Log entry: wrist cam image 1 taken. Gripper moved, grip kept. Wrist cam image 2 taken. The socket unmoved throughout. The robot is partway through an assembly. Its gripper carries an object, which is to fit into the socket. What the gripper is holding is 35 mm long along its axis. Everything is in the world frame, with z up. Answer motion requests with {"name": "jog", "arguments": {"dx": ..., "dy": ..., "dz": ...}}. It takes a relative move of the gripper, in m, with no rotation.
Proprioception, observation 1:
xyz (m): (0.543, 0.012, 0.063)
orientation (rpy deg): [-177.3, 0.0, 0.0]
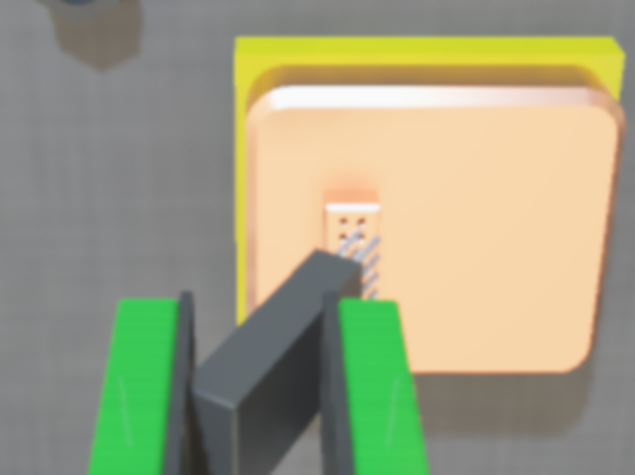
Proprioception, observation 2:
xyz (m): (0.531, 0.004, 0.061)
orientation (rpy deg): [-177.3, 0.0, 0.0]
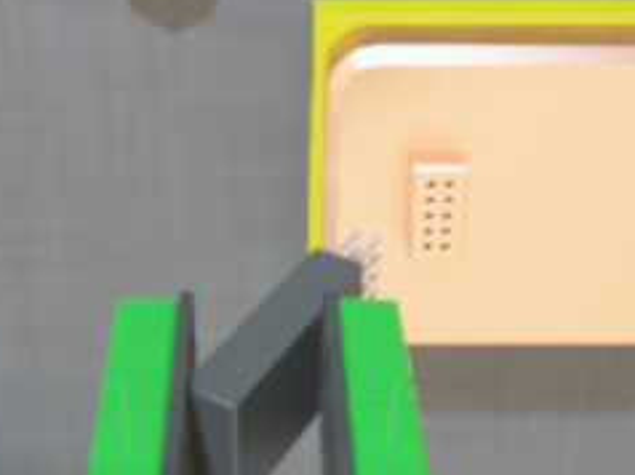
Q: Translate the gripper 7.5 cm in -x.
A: {"name": "jog", "arguments": {"dx": -0.075, "dy": 0.000, "dz": 0.000}}
